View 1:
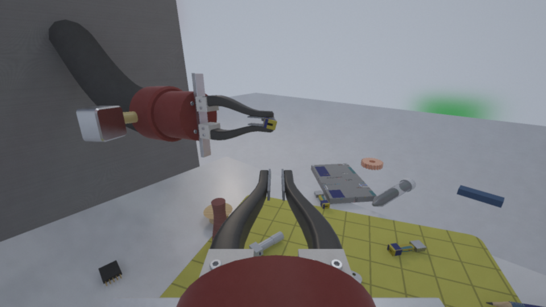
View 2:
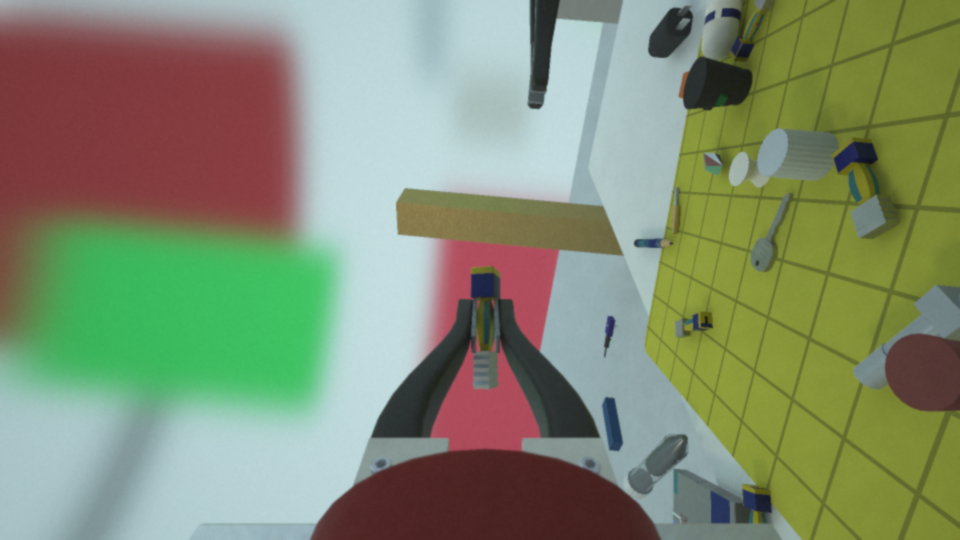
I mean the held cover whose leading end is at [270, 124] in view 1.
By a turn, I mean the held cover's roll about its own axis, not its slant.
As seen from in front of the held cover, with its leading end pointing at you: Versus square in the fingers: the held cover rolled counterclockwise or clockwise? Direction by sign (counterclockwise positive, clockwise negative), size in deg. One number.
-16
